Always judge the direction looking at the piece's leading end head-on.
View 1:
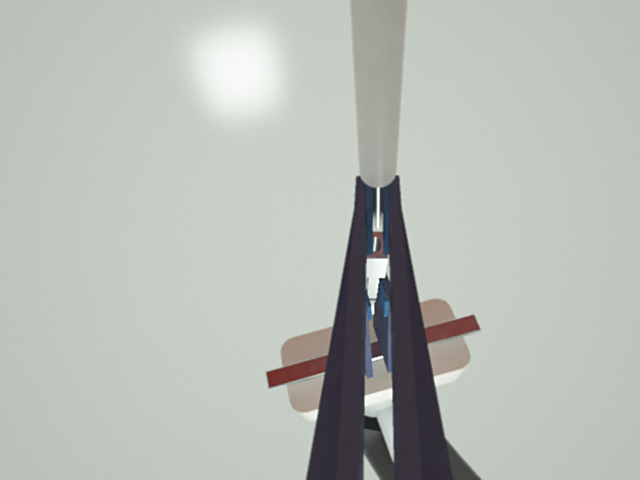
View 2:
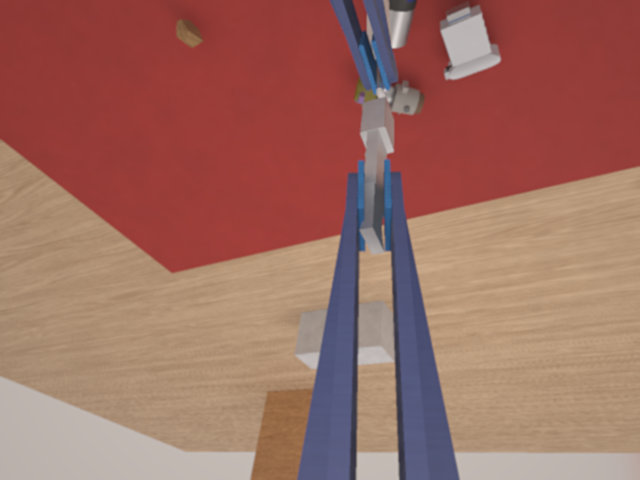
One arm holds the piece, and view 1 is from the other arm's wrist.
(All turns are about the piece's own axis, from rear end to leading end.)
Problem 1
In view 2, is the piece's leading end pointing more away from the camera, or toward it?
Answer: Away
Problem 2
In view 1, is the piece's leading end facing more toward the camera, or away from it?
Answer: Toward
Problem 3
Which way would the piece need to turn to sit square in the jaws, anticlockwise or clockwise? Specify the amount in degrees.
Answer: Anticlockwise, 16°
